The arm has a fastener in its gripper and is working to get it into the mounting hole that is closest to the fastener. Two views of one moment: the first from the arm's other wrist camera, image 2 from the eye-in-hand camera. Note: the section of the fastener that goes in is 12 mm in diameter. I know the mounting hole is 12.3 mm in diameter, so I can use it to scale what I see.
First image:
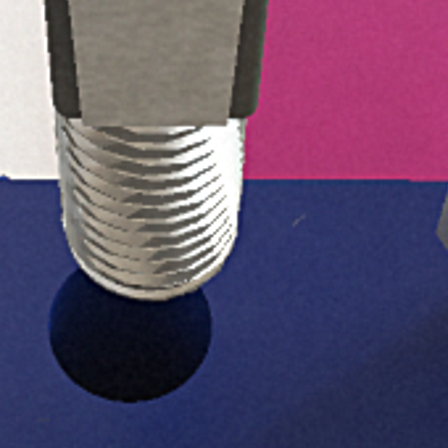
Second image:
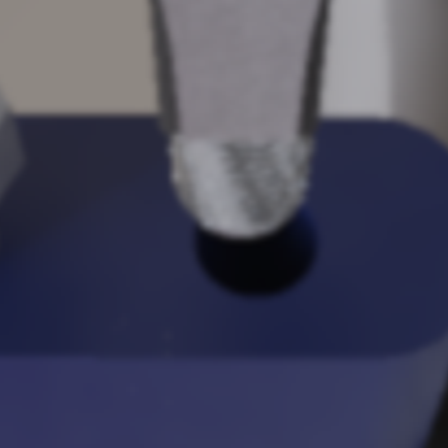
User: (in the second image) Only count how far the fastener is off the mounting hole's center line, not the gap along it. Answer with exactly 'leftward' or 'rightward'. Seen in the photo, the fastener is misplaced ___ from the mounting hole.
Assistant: leftward
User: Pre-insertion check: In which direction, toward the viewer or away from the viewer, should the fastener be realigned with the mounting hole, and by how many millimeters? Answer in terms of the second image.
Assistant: Away from the viewer, 0.9 mm
